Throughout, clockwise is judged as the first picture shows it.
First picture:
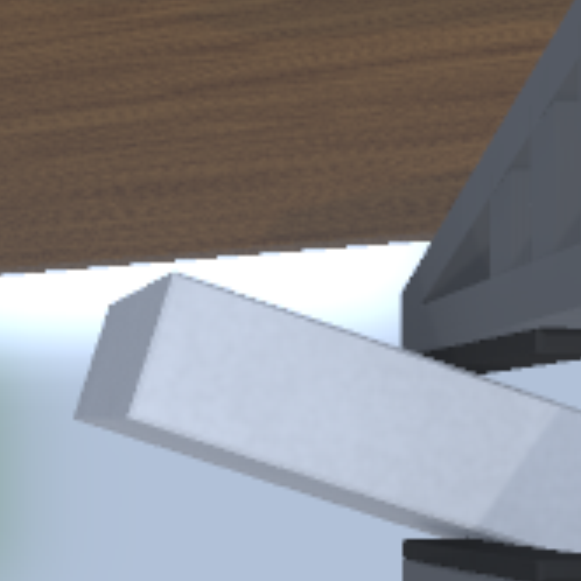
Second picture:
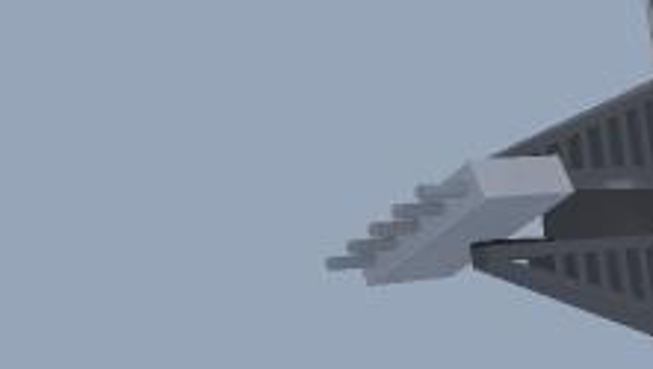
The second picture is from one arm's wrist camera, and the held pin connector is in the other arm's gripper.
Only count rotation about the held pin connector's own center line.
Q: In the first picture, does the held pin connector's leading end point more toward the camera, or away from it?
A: Away

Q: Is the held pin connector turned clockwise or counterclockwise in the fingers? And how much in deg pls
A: Clockwise, 18 degrees
